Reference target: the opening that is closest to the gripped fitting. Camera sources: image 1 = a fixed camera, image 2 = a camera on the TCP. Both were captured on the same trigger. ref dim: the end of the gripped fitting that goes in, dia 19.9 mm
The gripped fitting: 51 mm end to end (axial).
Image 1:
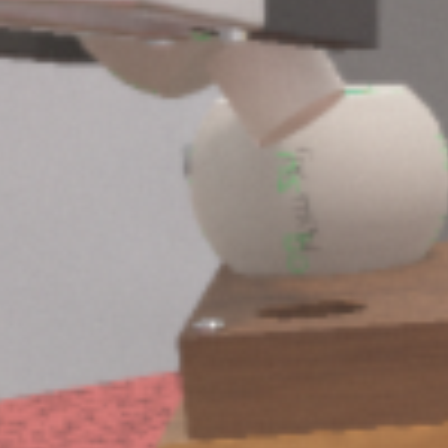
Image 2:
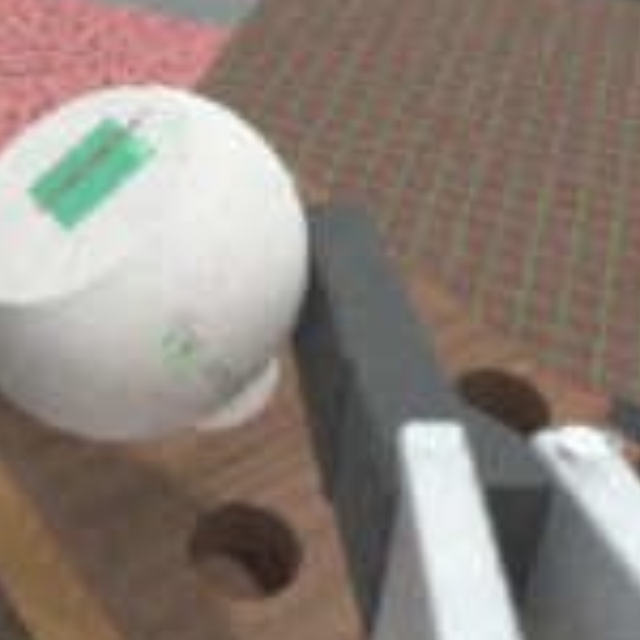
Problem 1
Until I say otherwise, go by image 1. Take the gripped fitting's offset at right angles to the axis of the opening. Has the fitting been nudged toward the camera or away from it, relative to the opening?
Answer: Away from it
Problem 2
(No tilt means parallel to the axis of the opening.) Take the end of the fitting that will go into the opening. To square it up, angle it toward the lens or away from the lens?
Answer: Away from the lens
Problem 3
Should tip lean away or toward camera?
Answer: away
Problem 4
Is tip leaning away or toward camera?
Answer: toward
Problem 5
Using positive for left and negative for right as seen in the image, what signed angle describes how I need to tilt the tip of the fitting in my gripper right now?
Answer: 28°
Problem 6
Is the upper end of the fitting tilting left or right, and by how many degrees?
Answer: Left, 28 degrees
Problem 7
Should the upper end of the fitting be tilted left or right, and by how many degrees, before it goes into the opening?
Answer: Right, 28 degrees
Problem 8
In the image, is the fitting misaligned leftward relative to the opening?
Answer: No
